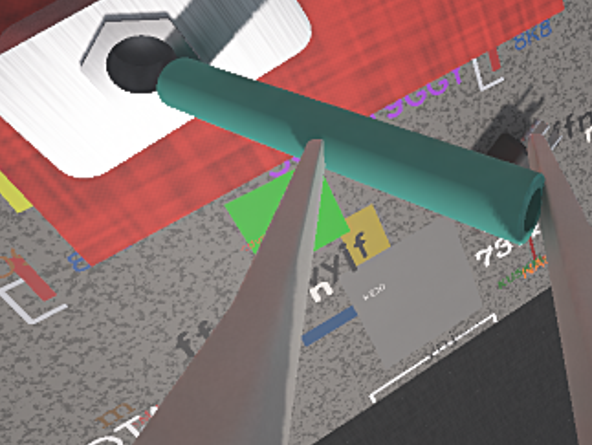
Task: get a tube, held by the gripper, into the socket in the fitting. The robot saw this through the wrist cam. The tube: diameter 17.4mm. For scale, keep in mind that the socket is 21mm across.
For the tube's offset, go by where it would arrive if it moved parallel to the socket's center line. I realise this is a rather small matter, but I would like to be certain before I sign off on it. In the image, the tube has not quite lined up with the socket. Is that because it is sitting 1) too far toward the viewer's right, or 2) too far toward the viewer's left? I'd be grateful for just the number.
1

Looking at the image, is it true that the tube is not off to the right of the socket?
No

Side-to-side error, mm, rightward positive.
10.6 mm

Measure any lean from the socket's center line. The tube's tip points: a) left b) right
a

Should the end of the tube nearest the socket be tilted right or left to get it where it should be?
right

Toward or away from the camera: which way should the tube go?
Toward the camera

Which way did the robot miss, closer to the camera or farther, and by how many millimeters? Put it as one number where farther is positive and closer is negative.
+5.6 mm

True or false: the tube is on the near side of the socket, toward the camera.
False
